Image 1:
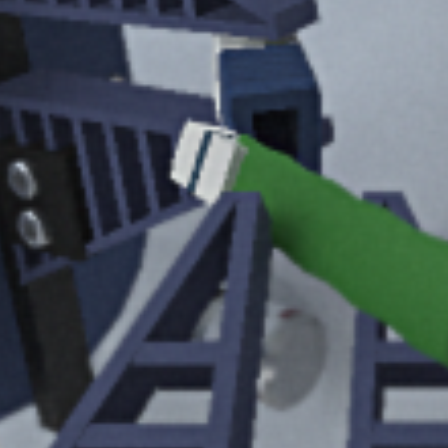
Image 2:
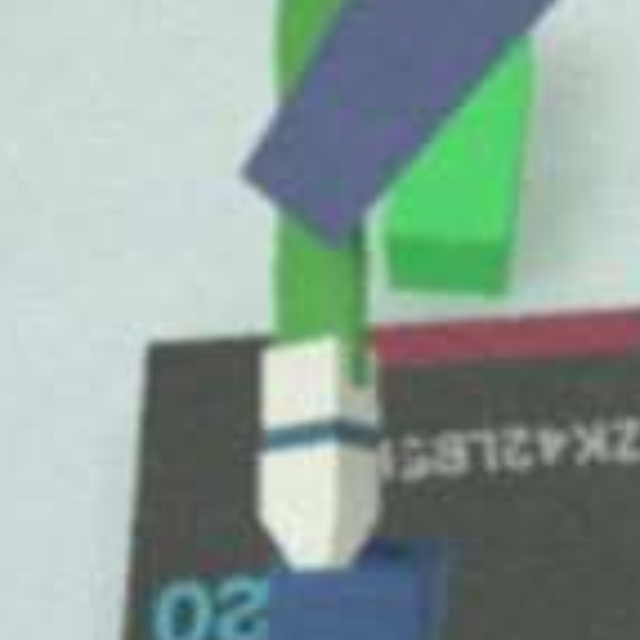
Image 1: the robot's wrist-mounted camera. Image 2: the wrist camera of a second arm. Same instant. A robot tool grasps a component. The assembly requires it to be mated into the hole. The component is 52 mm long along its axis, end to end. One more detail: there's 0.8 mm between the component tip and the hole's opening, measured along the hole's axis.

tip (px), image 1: (187, 145)
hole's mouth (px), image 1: (277, 137)
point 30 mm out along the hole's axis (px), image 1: (324, 284)
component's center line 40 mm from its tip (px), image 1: (378, 262)
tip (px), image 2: (321, 567)
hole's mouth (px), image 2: (363, 547)
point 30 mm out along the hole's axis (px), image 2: (392, 139)
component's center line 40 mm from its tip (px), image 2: (318, 23)
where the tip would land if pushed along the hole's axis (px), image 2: (320, 578)
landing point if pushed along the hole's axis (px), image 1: (186, 142)
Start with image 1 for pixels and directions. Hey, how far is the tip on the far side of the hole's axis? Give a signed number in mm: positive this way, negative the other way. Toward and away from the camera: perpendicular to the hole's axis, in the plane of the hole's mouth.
-2.1
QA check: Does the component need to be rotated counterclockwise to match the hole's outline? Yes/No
Yes
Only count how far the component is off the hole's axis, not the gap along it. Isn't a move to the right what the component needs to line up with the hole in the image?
Yes
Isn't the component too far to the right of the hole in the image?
No
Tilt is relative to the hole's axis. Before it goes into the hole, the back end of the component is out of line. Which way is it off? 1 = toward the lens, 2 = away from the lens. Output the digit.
1
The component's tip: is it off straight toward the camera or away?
Away, by 6.3°.
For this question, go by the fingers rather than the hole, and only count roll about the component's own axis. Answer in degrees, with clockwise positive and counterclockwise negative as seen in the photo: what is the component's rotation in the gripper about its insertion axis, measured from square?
+21.8°
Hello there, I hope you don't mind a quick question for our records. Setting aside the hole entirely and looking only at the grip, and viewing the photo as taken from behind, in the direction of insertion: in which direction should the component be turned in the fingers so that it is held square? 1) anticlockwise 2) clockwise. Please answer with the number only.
1
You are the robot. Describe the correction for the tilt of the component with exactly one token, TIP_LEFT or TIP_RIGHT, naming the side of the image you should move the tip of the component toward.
TIP_RIGHT
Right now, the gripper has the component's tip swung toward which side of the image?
Left
